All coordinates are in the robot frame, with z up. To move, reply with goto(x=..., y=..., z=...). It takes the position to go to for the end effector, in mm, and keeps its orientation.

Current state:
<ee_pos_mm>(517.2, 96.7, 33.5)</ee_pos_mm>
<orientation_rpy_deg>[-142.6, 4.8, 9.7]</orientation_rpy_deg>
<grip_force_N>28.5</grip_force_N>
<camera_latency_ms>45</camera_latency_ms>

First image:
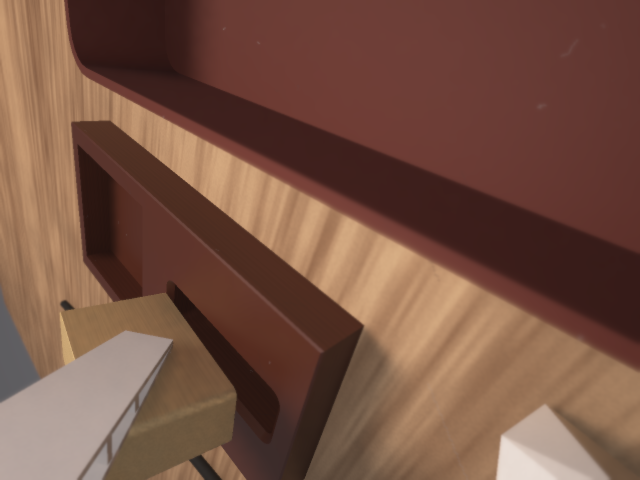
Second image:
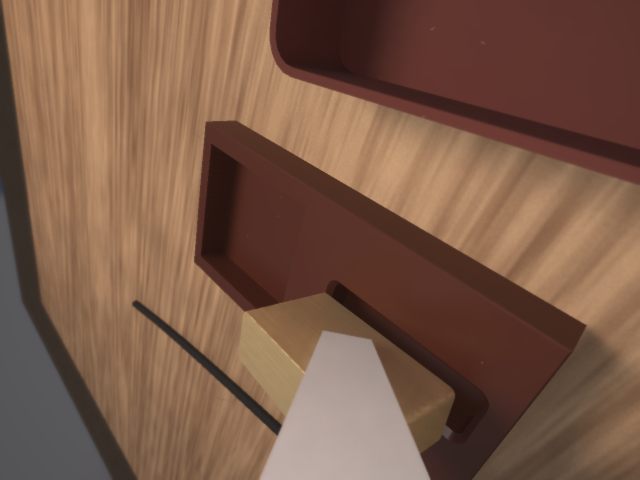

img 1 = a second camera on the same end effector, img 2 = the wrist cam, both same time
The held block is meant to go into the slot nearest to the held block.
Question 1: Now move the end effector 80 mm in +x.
goto(x=597.2, y=96.7, z=33.5)
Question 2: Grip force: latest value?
28.5 N
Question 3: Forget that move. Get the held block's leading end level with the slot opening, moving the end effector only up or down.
goto(x=517.2, y=96.7, z=28.2)
